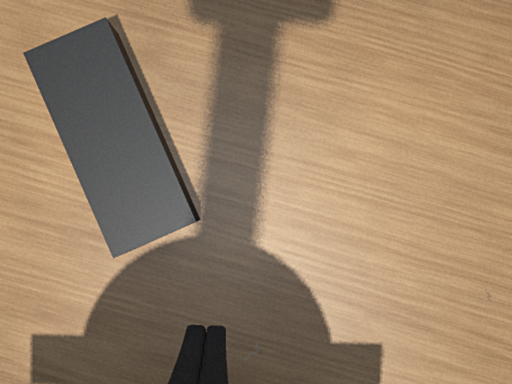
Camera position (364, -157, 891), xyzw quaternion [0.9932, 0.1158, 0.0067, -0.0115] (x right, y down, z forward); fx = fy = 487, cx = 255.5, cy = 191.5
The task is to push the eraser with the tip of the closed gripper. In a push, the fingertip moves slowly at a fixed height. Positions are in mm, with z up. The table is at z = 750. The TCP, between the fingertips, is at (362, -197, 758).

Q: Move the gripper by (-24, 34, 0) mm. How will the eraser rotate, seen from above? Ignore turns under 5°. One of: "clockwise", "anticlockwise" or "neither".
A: neither

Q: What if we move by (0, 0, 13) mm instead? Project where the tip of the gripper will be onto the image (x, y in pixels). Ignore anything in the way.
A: (202, 359)

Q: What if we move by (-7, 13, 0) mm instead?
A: (194, 290)

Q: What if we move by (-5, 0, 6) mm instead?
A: (186, 346)
